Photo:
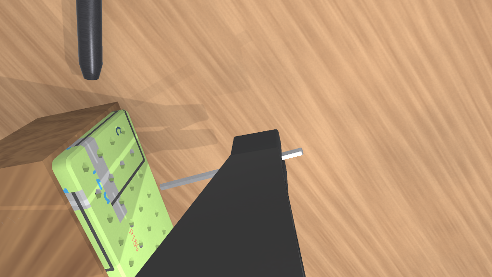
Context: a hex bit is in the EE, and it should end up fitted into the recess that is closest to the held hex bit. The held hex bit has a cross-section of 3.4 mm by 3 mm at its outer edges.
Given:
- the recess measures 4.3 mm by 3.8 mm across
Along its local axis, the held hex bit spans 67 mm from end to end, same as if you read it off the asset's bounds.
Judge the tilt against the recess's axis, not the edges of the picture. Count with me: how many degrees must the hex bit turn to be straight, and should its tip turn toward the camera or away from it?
10 degrees, toward the camera.
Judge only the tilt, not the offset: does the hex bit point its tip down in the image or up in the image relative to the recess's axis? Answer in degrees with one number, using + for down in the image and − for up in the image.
+5
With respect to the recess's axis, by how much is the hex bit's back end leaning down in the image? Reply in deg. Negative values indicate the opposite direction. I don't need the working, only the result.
-5
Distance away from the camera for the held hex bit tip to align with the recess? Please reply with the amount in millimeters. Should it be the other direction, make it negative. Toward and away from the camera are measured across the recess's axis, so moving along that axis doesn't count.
0
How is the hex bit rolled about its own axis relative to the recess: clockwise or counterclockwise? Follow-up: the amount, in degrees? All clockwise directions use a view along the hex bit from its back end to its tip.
Unclear from this view: somewhere between 33° clockwise and 29° counterclockwise. A closer look or another angle would help.
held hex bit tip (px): (161, 187)
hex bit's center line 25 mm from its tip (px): (209, 174)
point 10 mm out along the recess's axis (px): (151, 183)
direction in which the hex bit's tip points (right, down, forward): [-0.91, 0.26, 0.33]
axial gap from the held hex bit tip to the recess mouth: 14 mm
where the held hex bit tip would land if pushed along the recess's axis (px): (132, 191)
